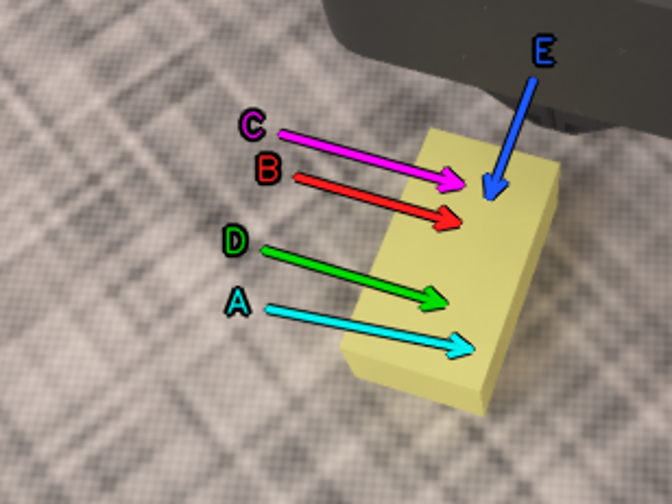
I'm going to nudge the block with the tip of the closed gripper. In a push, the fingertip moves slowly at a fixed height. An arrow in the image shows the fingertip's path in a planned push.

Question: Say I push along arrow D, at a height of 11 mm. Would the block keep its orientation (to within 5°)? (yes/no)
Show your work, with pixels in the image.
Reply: The push goes from [264, 250] to [442, 303].
In the image, it goes mostly right.
The center of mass is at [456, 270].
The push's line passes below the center of mass.
Pushing right, below the center of mass, turns it counterclockwise.
Answer: no
